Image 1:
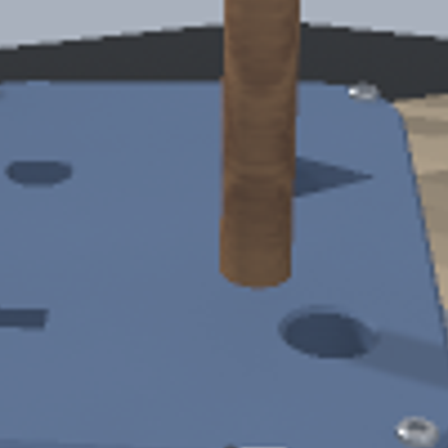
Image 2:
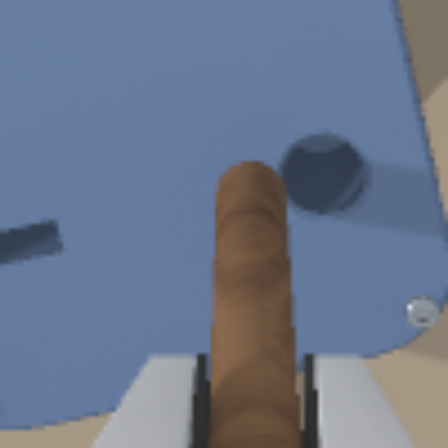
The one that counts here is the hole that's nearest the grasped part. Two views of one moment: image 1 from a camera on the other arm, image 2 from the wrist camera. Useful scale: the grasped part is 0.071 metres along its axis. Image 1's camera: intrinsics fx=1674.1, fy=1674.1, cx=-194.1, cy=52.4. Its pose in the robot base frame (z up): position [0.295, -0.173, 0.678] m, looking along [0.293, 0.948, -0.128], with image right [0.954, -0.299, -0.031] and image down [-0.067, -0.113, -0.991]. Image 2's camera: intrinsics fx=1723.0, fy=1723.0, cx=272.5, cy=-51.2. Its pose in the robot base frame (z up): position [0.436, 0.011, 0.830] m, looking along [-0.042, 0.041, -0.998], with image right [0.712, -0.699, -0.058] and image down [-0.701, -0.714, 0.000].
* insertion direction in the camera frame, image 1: [0.10, 0.92, 0.38]
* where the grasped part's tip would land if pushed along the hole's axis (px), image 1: (255, 315)

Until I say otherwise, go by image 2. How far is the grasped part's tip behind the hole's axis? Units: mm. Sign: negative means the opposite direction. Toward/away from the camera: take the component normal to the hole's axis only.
-1.0

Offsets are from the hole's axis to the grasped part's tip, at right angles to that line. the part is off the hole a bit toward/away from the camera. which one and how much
toward, 1.0 mm
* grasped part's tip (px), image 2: (250, 193)
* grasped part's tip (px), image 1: (255, 270)
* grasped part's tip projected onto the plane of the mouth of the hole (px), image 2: (251, 172)

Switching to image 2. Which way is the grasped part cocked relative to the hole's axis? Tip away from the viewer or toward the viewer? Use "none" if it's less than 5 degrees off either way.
none
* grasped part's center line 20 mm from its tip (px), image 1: (259, 121)
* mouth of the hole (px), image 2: (324, 177)
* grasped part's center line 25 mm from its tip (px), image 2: (252, 287)
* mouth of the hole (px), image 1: (329, 331)
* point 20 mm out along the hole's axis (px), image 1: (333, 183)

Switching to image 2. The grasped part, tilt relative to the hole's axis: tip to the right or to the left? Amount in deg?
0.9 degrees left
